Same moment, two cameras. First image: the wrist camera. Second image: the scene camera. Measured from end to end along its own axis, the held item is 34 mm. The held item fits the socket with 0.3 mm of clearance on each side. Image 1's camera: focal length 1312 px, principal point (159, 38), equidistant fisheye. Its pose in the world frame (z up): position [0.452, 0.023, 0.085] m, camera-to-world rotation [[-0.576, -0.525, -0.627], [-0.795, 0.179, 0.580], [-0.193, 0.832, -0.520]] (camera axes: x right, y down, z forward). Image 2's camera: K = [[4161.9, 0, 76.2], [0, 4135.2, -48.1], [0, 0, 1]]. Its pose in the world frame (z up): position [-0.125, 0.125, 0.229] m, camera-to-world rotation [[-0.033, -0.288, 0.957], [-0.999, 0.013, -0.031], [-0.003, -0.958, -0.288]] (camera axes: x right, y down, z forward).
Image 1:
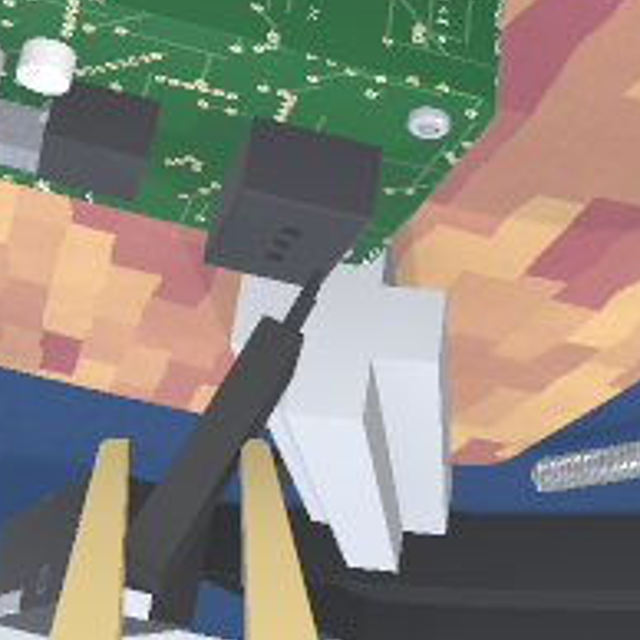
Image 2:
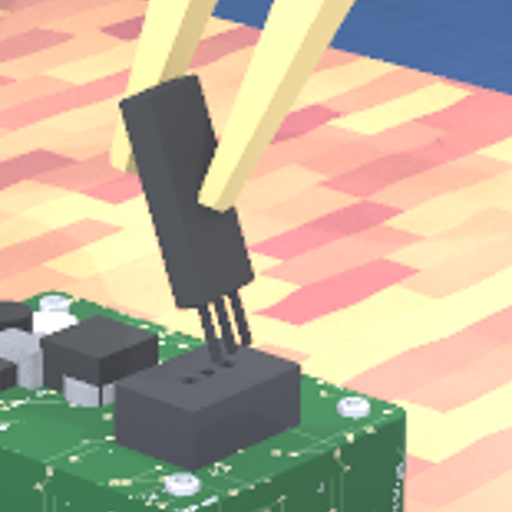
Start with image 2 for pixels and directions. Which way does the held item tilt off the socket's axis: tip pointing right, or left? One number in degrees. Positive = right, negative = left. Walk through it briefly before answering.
Tip at (233, 353)
30 mm back along its center line: (167, 119)
If it were straight, that would be at (234, 122)
The difference has a component of 67.9 px left
At about 8.25 px/mm, that's 67.9 / 8.25 = 8.2 mm
Its tail end leans asin(8.2 / 30) = 16° that way, so its tip points right
Answer: 16

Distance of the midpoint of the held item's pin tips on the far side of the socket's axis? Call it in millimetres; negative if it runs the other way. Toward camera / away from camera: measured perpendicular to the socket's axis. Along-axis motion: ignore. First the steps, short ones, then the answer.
Image 2: tip at (233, 353), socket at (208, 371)
Image 1: tip at (315, 286), socket at (282, 245)
Let g be the gap along the axis, d the offset away from image 2's camera, and s the offset to the right in image 2
s ≈ 3.1 mm
In image 2 it looks 2.3 mm out along the axis: 0.92 g + 0.38 d = 2.3
In image 1 it looks 3.6 mm out along the axis: 0.92 g - 0.34 d - 0.2 s = 3.6
Solving: g = 3.6 mm, d = -2.7 mm
Answer: -2.7

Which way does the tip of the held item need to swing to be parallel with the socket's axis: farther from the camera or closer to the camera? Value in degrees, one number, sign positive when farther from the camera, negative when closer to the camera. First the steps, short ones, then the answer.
If it were straight, the held item would be seen about 68° from end-on
It's seen about 80° from end-on
Its tail end leans 80 - 68 = 12° farther from the camera, so its tip points closer to the camera
Answer: 12

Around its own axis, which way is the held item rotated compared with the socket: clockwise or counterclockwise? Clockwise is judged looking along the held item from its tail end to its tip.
counterclockwise

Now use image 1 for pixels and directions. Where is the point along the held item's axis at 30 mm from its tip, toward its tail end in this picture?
(162, 536)

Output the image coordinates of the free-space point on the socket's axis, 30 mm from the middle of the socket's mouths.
(231, 531)

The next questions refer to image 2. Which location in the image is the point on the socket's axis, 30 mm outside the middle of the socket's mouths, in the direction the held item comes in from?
(209, 143)

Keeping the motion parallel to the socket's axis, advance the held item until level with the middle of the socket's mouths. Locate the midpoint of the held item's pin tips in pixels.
(232, 380)

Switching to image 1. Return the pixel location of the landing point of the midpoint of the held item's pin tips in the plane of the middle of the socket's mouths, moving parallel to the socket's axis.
(320, 254)
